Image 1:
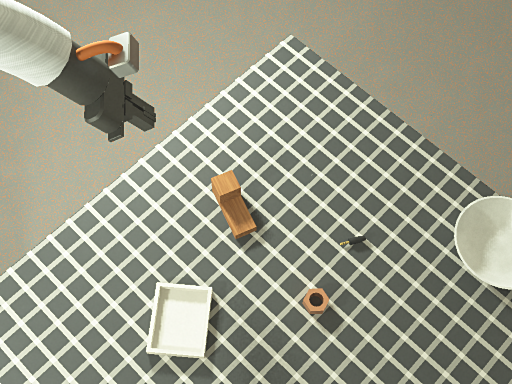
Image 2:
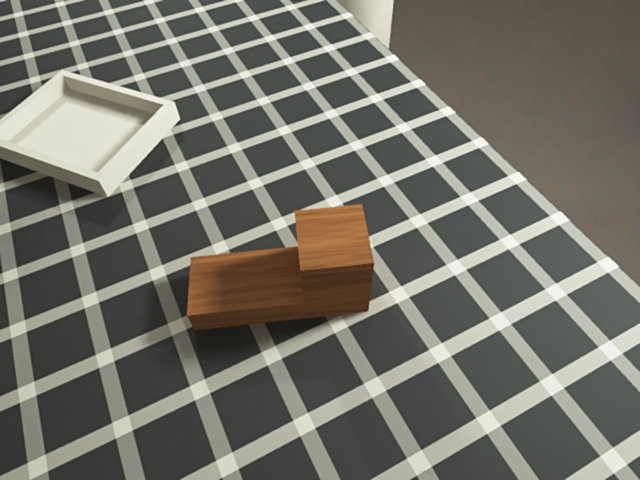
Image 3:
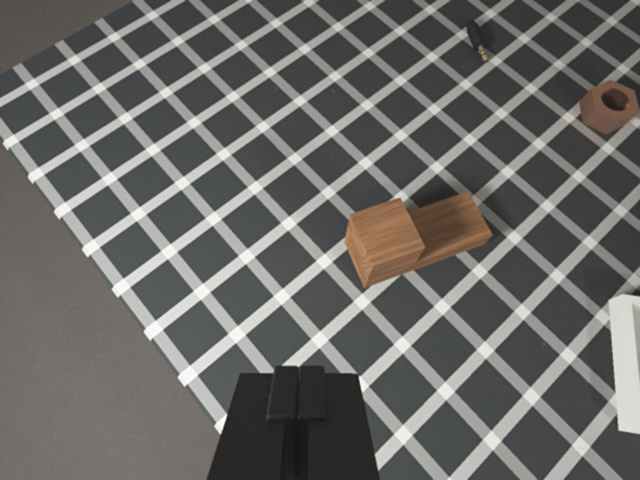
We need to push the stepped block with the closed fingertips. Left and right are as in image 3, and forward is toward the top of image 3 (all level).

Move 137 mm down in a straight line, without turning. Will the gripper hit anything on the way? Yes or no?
No
